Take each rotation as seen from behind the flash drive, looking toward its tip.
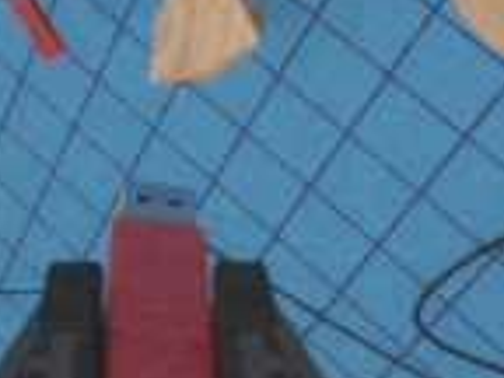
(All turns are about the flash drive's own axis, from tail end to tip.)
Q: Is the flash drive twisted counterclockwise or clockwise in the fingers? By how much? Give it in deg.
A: clockwise, 10°
